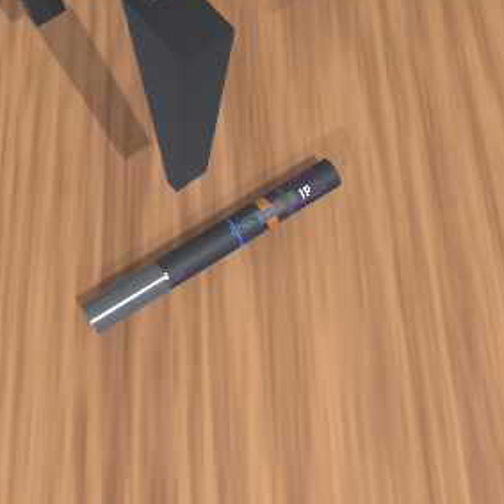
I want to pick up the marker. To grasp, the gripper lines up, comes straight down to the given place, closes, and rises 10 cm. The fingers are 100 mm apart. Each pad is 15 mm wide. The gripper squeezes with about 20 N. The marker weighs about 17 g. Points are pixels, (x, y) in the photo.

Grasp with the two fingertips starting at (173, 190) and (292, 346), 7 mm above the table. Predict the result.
It's held firmly, and lifts cleanly.
